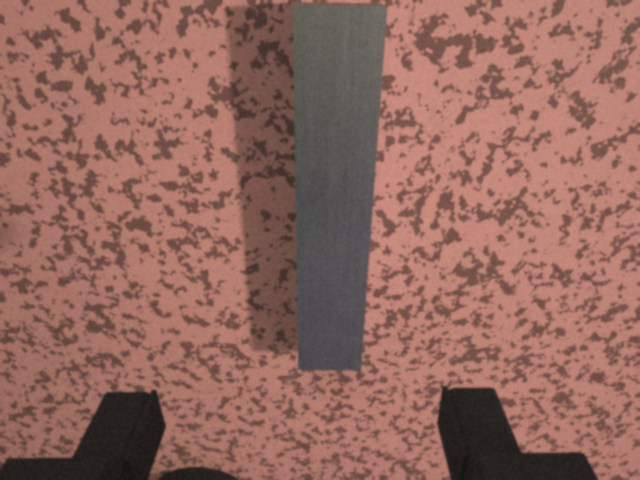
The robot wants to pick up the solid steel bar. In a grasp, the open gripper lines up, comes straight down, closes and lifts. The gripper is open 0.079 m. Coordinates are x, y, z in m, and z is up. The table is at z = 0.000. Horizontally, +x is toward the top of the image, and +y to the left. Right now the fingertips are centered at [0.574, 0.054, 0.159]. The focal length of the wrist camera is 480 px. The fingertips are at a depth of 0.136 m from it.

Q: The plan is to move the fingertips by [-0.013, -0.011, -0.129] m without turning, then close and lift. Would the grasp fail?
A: Yes

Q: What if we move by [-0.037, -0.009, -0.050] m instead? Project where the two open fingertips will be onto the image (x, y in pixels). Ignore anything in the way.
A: [233, 374] and [423, 371]

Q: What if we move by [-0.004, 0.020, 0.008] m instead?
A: [82, 442] and [368, 439]
